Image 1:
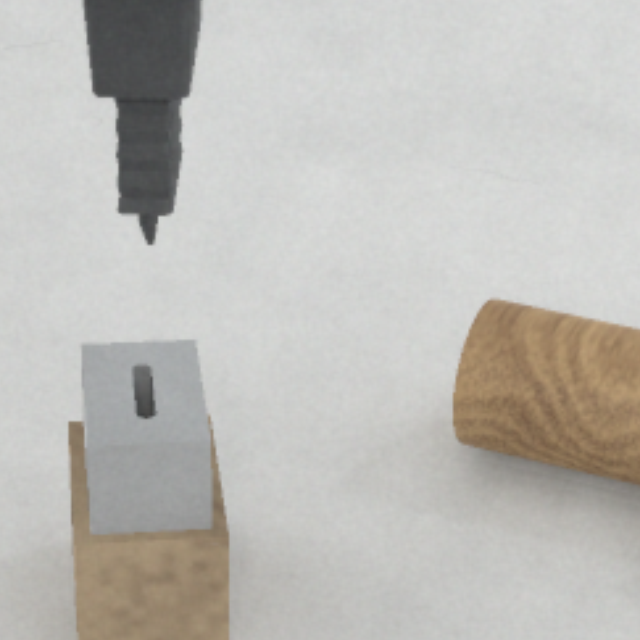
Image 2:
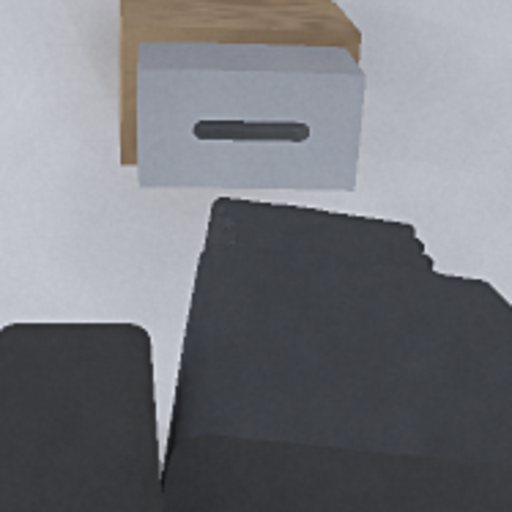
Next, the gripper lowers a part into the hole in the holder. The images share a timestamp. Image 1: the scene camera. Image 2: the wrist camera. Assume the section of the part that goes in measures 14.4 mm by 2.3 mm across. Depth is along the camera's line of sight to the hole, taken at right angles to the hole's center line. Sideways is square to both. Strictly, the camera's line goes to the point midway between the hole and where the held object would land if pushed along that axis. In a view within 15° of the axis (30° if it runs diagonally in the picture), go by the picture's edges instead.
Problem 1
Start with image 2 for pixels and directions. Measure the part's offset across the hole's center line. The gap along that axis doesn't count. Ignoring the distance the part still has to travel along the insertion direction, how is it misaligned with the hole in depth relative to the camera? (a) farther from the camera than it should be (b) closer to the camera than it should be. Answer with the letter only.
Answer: a

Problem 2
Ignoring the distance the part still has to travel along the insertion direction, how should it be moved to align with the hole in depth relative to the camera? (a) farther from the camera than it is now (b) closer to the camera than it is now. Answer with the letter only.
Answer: b

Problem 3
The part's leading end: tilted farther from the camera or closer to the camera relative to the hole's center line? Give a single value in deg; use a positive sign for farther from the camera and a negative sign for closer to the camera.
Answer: 0.0

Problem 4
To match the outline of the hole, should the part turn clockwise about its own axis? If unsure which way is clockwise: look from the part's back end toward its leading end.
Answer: No

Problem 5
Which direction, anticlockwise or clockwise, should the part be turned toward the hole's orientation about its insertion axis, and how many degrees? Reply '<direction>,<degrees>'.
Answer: anticlockwise,7.3

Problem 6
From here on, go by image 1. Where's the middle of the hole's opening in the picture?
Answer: [143, 390]

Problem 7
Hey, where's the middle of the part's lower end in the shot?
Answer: [151, 235]

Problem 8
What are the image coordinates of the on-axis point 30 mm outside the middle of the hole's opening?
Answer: [139, 182]

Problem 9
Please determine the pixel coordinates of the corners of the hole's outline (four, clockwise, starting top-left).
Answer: [131, 365], [150, 364], [156, 417], [136, 418]

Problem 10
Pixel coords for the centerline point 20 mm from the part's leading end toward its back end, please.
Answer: [149, 90]

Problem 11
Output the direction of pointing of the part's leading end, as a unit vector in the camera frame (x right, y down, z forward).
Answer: [-0.04, 0.88, 0.47]

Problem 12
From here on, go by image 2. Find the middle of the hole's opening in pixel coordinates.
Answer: [251, 131]

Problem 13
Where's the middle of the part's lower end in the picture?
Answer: [299, 210]

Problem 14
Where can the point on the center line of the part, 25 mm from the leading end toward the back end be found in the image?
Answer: [342, 321]

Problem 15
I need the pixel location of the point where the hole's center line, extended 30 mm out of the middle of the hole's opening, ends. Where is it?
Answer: [287, 229]

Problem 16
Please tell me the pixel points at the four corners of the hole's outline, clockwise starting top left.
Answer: [194, 120], [309, 122], [307, 142], [193, 139]

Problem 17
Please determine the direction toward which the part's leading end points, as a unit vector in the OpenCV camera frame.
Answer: [0.00, -0.55, 0.83]

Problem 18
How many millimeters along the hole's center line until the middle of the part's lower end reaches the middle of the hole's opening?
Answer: 21.4 mm

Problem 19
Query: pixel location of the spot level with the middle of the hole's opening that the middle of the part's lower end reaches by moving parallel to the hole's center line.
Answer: [272, 143]

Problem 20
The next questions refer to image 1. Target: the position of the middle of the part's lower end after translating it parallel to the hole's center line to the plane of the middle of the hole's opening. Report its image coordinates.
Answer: [154, 380]

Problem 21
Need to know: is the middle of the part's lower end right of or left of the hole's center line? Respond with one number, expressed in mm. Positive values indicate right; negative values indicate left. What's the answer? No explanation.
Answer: +1.4
